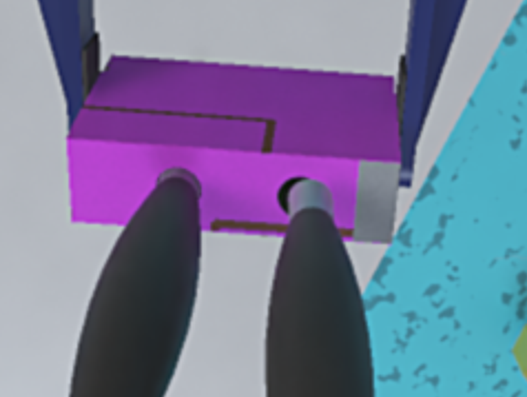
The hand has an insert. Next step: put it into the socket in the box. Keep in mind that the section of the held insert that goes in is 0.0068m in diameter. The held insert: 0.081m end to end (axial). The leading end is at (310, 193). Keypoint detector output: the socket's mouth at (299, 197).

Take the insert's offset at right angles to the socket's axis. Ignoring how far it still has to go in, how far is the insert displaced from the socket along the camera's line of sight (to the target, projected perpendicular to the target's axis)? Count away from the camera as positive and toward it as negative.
-3.1 mm

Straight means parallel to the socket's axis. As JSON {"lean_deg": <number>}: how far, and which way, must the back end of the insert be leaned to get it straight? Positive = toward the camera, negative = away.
{"lean_deg": 2}

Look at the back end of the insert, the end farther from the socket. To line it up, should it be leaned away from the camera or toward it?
Toward it

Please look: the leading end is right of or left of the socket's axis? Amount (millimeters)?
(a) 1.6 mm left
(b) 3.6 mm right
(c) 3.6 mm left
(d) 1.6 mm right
d

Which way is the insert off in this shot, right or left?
It's off to the right.

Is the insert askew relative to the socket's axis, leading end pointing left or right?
left

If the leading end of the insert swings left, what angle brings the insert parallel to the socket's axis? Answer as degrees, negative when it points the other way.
-3
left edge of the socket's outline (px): (277, 195)
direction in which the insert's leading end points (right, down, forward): [-0.05, -0.59, 0.81]
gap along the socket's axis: 4.9 mm
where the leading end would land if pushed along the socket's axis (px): (311, 180)
